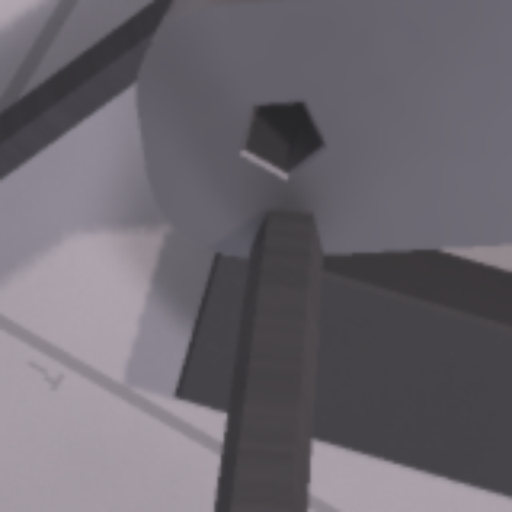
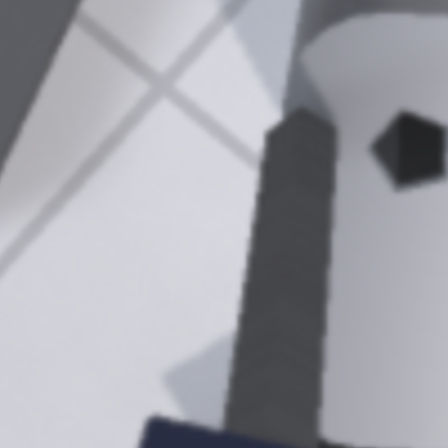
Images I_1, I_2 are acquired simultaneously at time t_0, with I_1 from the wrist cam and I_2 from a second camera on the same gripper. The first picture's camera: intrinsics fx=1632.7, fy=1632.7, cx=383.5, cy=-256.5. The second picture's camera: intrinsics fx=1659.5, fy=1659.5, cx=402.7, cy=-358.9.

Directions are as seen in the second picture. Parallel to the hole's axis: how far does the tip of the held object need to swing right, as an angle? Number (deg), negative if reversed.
1
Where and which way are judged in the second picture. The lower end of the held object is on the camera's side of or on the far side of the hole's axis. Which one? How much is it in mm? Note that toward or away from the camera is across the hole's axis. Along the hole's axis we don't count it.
camera's side, 0.5 mm
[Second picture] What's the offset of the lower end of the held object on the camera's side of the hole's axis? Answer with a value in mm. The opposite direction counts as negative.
0.5
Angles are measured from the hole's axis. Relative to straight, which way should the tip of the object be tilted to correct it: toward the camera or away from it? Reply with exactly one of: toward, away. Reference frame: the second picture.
away
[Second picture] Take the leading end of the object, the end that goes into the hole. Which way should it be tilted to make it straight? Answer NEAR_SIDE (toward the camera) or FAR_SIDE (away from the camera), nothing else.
FAR_SIDE
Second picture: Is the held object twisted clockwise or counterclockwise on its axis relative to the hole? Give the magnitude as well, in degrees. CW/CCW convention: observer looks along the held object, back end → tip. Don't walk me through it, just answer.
clockwise, 12°
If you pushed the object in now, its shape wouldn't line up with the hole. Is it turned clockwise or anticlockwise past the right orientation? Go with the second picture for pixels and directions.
It's turned clockwise past it.
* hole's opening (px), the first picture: (281, 137)
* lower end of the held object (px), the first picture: (288, 238)
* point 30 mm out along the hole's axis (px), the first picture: (226, 327)
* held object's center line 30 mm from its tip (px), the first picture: (267, 443)
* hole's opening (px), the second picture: (412, 151)
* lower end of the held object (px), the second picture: (302, 140)
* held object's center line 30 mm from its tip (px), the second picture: (281, 348)
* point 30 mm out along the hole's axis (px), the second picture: (414, 329)
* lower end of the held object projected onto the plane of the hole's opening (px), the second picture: (303, 139)
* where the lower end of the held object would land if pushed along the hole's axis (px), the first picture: (288, 236)
